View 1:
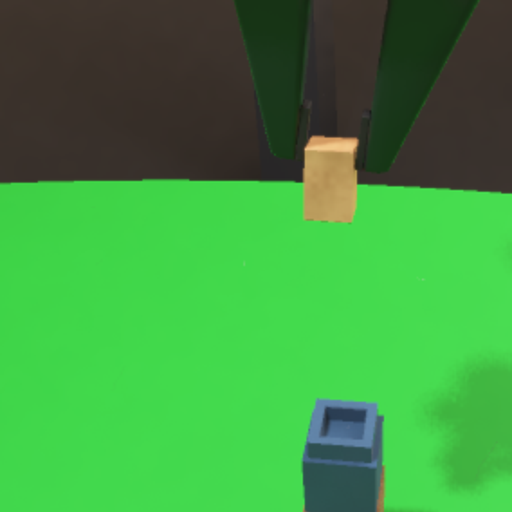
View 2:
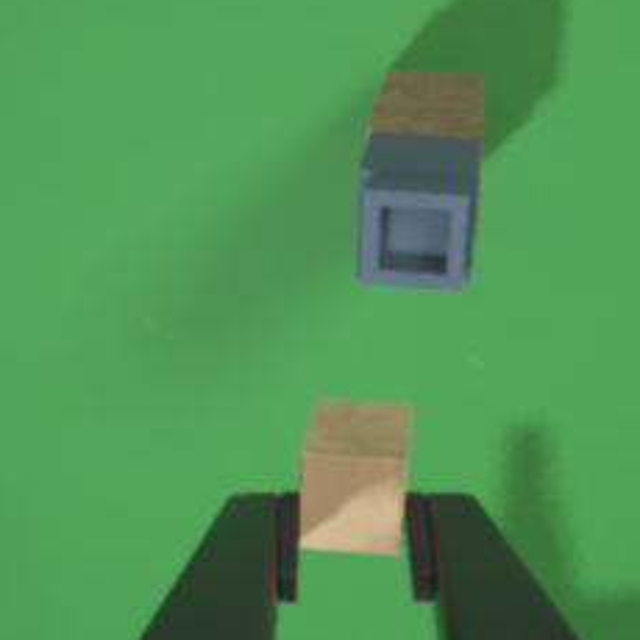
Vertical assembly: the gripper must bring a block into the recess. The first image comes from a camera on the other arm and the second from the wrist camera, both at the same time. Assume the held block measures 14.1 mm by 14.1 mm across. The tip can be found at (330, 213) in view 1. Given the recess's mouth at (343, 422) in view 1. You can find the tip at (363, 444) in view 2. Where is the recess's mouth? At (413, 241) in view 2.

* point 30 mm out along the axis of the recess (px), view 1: (341, 358)
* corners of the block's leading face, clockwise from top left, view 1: (310, 204), (356, 207), (351, 223), (304, 220)
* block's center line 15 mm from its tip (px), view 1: (331, 166)
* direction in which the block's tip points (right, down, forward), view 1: [0.01, 0.80, 0.59]
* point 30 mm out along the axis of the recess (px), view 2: (404, 300)
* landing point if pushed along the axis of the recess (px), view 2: (403, 231)
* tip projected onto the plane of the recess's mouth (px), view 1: (337, 417)
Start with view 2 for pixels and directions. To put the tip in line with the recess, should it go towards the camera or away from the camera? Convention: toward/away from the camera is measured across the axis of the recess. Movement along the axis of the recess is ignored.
away
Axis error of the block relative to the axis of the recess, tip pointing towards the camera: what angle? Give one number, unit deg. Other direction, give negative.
-11
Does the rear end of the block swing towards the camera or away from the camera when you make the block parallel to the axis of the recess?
away
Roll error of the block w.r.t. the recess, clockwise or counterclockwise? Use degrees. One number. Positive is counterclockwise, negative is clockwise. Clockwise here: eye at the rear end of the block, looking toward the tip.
0
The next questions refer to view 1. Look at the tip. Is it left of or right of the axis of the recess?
left
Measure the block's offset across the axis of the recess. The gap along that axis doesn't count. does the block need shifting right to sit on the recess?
yes
